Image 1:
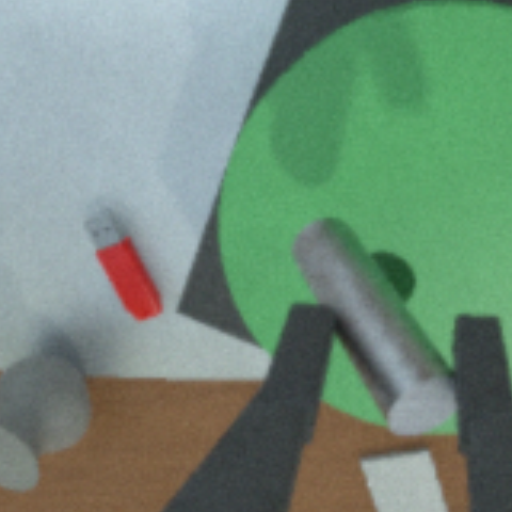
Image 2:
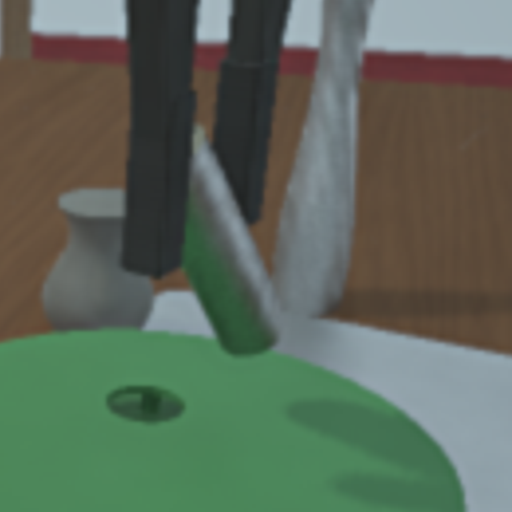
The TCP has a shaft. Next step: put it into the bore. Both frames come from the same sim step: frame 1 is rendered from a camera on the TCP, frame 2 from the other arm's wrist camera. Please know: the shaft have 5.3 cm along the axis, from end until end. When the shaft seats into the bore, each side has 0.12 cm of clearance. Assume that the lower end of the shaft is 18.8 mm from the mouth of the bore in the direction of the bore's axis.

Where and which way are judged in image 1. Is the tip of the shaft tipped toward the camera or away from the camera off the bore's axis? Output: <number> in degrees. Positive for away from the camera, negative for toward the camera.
-10
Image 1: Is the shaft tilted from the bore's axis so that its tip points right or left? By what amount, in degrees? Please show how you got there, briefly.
Tip at (323, 245)
50 mm back along its center line: (418, 394)
If it were straight, that would be at (287, 357)
The difference has a component of 137.6 px right
At about 5.6 px/mm, that's 137.6 / 5.6 = 24.6 mm
Its rear end leans asin(24.6 / 50) = 29° that way, so its tip points left
So: Left, 29°
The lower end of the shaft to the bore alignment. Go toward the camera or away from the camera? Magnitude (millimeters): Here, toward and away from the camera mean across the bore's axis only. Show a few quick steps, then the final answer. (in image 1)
Image 1: tip at (323, 245), bore at (381, 281)
Image 2: tip at (253, 330), bore at (145, 403)
Let g be the gap along the axis, d the offset away from image 1's camera, and s the offset to the right in image 1
s ≈ -16.1 mm
In image 1 it looks -6.9 mm out along the axis: 0.44 g + 0.89 d + 0.08 s = -6.9
In image 2 it looks 18.2 mm out along the axis: 0.88 g + 0.29 d - 0.38 s = 18.2
Solving: g = 18.9 mm, d = -15.6 mm
So: Away, 15.6 mm
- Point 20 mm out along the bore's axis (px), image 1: (377, 318)
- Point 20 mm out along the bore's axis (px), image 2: (151, 325)
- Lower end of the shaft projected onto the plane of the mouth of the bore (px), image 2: (244, 404)
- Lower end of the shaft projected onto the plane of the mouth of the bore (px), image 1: (332, 216)
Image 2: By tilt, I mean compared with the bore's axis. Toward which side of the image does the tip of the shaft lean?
Right
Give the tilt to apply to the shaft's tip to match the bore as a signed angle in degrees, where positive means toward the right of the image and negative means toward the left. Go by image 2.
-23°
